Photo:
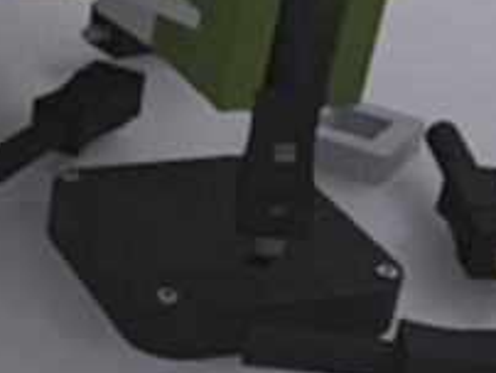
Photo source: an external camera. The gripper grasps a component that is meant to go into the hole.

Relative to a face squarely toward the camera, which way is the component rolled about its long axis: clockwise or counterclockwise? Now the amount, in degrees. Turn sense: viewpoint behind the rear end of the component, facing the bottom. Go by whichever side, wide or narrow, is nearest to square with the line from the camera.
Can't tell exactly from this view: somewhere between 0° and 45° counterclockwise. I'd look again from closer, or from another side.
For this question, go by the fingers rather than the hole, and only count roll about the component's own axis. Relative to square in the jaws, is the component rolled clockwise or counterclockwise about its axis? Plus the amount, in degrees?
Hard to tell from this view: probably between 43° clockwise and 1° counterclockwise. I'd look again from closer, or from another side.
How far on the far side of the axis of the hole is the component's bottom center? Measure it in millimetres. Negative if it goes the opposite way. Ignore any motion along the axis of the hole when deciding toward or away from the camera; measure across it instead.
-3.8
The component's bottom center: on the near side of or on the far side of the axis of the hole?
near side
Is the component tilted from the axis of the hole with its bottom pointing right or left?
right
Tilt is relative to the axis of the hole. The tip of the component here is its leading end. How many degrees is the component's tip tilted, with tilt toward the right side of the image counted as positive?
4°
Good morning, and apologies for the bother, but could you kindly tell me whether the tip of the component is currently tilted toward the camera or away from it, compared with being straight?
Away
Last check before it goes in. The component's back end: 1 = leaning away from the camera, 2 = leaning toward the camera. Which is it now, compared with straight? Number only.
2
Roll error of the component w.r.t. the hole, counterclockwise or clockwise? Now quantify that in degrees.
Can't tell exactly from this view: somewhere between 57° clockwise and 13° clockwise. I'd look again from closer, or from another side.
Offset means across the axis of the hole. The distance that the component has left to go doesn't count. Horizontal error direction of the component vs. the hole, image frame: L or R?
R
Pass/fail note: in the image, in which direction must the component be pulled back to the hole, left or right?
Left
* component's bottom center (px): x=269, y=250
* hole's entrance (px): x=256, y=260
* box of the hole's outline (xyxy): [242, 255, 270, 266]
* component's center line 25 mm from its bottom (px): x=282, y=134
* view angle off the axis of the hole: 62°
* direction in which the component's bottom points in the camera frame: [0.04, 0.83, 0.55]
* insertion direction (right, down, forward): [-0.04, 0.84, 0.53]
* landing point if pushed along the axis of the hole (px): x=264, y=271
